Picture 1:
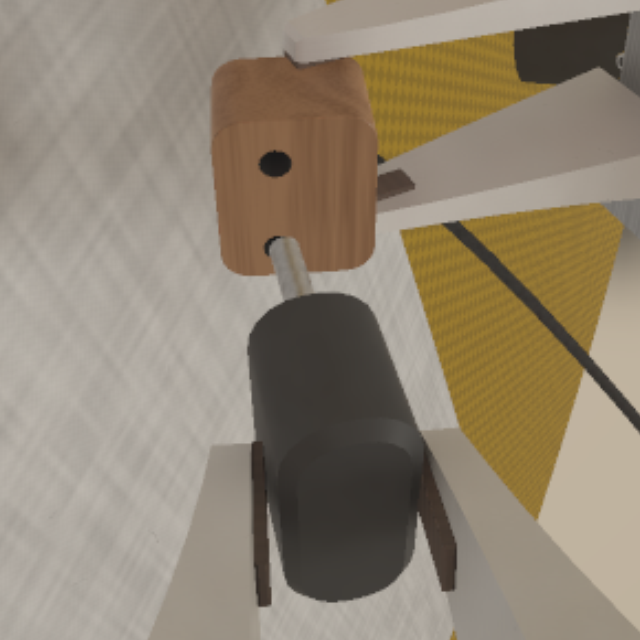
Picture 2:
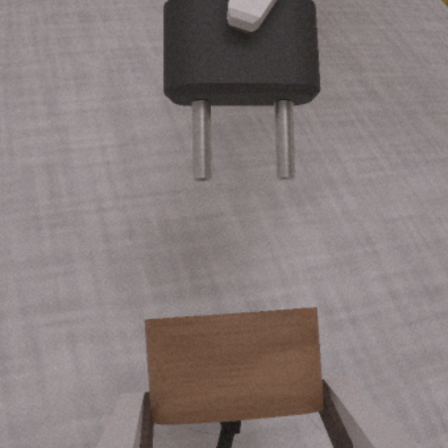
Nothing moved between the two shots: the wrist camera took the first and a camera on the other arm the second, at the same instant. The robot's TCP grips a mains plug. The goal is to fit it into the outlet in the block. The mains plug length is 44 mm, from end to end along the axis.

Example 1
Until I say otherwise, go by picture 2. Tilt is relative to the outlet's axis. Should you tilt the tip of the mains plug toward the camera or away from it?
toward
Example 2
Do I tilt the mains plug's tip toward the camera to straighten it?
Yes.
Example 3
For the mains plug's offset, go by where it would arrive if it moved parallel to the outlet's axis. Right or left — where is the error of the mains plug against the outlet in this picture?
Right
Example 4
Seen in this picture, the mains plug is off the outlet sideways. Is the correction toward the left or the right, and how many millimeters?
Toward the left, 6.9 mm
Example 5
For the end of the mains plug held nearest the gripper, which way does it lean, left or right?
right
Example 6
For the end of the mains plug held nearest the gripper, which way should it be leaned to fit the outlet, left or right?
left
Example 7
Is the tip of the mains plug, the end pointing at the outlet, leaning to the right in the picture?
No
